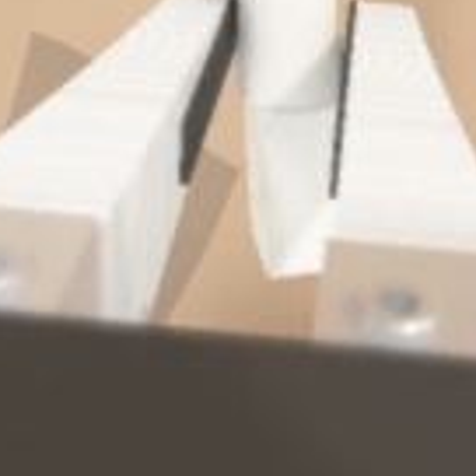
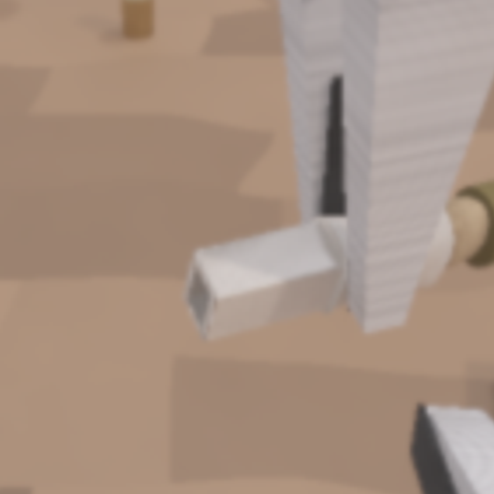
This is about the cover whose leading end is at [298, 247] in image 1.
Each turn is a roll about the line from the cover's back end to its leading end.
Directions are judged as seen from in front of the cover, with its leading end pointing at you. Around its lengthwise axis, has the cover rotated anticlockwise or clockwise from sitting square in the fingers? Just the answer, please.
clockwise
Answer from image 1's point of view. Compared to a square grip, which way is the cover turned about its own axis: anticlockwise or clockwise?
anticlockwise
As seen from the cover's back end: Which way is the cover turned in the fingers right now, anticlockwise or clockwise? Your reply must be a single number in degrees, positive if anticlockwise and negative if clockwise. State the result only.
+15.9
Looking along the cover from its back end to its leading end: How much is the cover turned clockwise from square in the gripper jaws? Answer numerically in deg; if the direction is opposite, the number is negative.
-15.9
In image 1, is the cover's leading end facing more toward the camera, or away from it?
away
